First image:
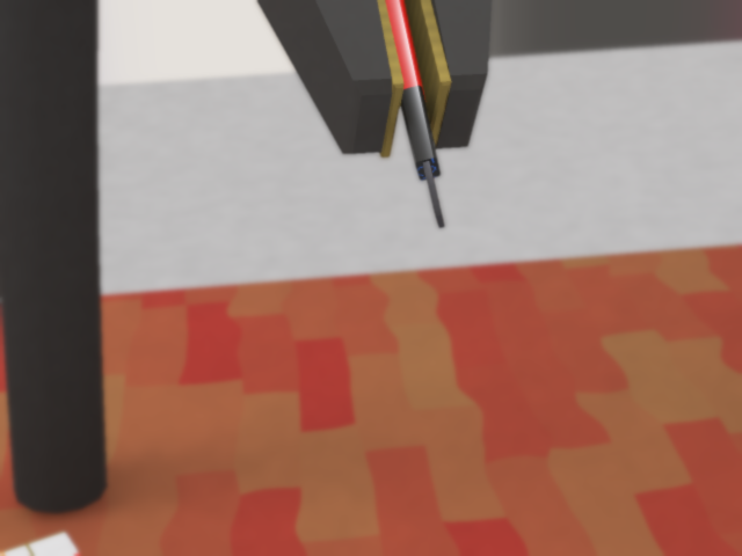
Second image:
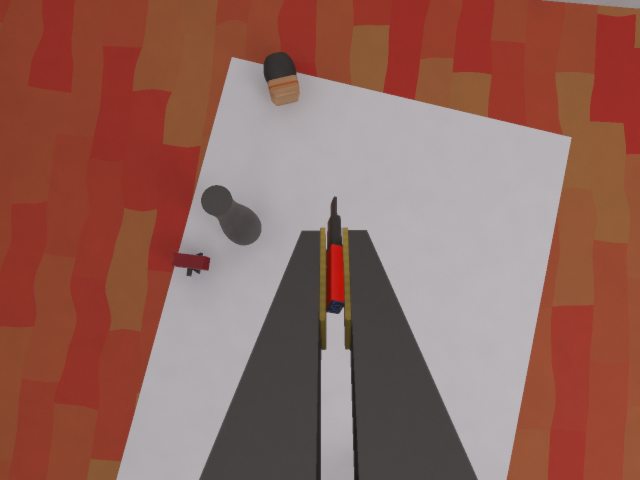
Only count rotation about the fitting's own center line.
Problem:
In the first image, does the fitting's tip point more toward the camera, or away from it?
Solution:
Toward
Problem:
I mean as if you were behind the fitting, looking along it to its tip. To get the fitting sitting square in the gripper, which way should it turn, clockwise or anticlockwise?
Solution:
Anticlockwise
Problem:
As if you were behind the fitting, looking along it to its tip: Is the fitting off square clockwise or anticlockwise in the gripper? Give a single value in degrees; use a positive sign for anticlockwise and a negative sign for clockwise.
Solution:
-18
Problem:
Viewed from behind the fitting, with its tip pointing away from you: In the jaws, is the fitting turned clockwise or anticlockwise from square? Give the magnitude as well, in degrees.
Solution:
18° clockwise
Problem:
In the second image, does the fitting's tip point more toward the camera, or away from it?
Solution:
Away
